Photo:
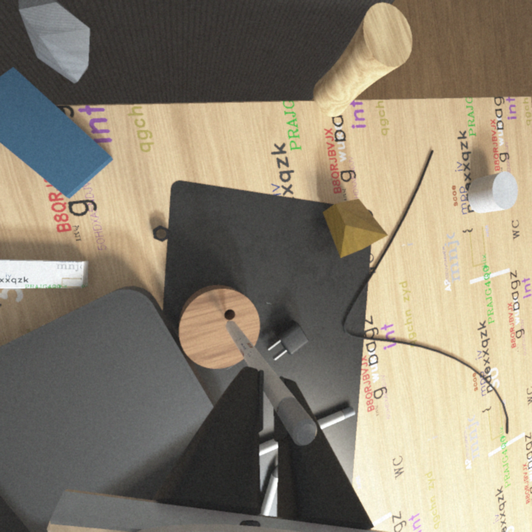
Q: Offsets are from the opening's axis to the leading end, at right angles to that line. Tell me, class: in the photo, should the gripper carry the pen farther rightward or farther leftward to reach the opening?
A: It should carry it farther rightward.

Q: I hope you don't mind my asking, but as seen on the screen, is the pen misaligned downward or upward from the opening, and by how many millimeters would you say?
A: Downward, 5.1 mm

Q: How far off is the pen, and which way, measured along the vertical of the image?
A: 5.1 mm toward the bottom
